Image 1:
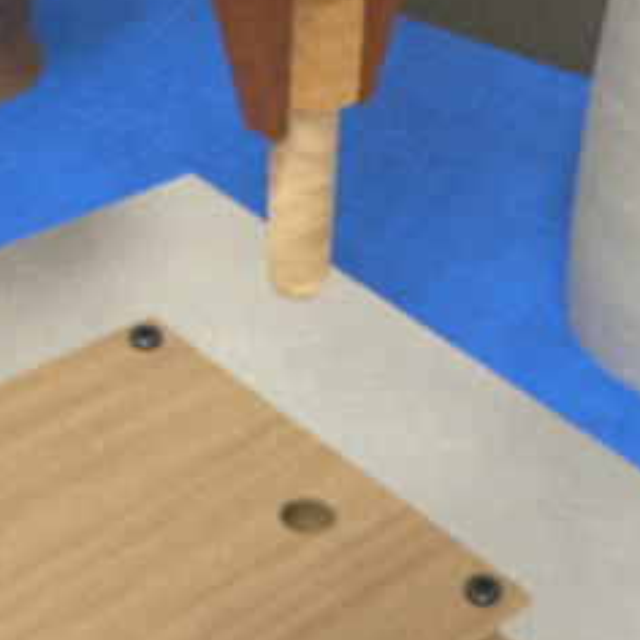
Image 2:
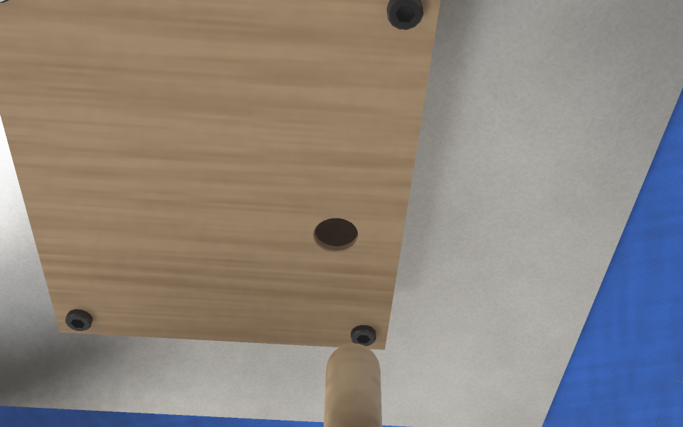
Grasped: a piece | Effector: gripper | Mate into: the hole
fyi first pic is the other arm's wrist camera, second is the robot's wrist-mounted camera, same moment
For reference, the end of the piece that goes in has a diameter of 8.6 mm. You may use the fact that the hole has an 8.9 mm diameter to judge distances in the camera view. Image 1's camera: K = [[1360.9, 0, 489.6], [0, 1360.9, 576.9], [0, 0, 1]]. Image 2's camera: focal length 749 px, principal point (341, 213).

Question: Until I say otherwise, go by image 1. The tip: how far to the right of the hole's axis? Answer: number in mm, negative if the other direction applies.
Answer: -3
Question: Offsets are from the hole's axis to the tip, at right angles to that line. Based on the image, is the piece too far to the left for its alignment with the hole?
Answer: Yes
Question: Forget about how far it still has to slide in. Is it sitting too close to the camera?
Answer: No
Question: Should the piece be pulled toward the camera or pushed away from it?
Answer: pulled
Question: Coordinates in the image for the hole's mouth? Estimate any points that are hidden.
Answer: (308, 512)
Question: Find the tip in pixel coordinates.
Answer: (297, 295)
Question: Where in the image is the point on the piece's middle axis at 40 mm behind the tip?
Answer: (307, 18)
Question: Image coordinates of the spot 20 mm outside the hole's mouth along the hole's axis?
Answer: (313, 414)
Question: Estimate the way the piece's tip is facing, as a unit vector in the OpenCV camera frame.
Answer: [-0.13, 0.69, 0.71]
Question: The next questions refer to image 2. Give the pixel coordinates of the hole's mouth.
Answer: (336, 235)
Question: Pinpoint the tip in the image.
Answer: (353, 349)
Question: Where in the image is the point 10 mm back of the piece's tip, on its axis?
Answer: (352, 401)
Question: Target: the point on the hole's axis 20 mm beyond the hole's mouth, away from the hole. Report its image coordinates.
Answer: (333, 308)
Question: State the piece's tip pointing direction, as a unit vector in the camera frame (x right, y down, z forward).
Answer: [0.02, -0.65, 0.76]
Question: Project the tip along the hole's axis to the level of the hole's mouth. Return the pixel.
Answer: (353, 208)
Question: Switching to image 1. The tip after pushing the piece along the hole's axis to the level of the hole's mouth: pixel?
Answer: (290, 480)
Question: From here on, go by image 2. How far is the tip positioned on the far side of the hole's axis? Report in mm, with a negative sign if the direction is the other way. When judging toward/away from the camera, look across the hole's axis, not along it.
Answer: -7
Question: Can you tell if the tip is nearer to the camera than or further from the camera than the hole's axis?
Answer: Nearer
